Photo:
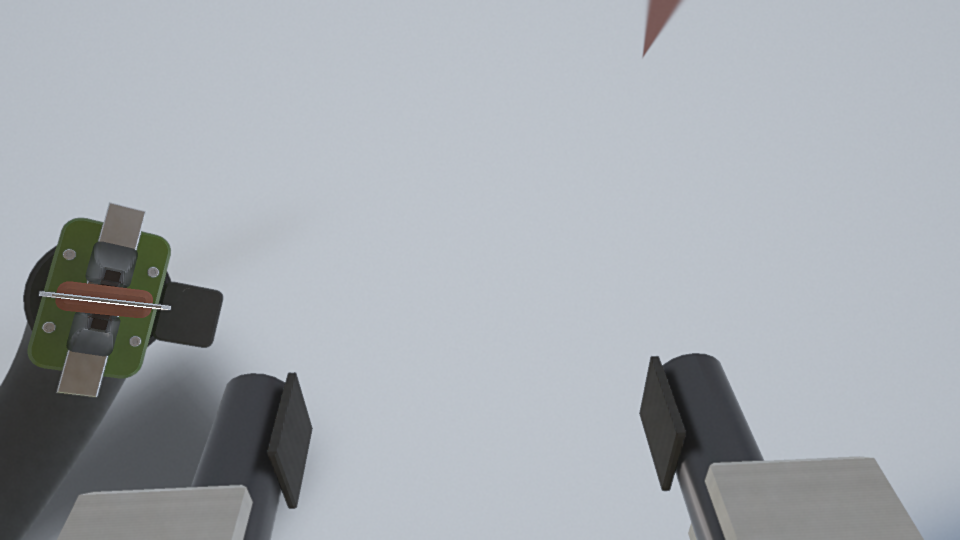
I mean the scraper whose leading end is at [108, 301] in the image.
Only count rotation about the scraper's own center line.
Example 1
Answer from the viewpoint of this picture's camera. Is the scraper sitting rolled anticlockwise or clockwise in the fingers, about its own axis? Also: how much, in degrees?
anticlockwise, 5°
